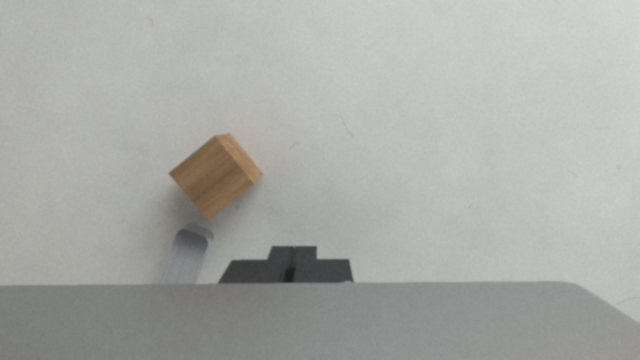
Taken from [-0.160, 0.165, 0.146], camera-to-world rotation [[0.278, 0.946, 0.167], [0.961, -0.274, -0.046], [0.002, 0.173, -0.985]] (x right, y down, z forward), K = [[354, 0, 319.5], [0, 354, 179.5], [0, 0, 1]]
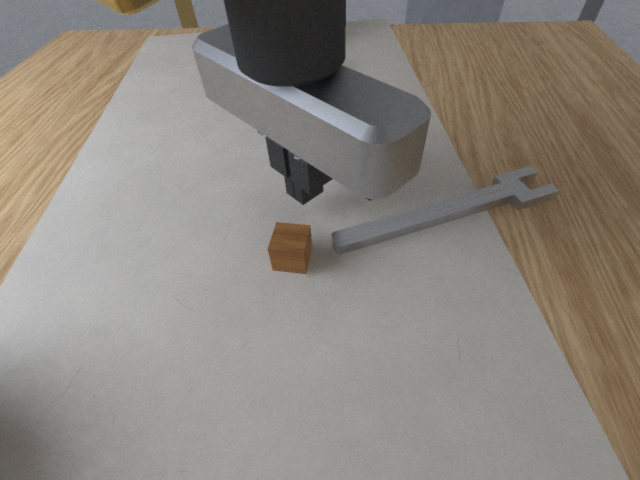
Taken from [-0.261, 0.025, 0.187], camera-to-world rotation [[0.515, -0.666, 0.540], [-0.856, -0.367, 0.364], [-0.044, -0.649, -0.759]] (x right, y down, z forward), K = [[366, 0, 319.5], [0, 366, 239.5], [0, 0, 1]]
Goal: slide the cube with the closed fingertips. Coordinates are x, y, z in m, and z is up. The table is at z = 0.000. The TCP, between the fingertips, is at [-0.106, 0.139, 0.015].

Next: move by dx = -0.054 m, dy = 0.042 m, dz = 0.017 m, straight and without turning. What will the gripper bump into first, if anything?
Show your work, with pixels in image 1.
Path of the gripper's tip: [294, 268] to [368, 101]
Height above the table: 0.015 m to 0.032 m
Nothing is in the way.
Answer: Nothing
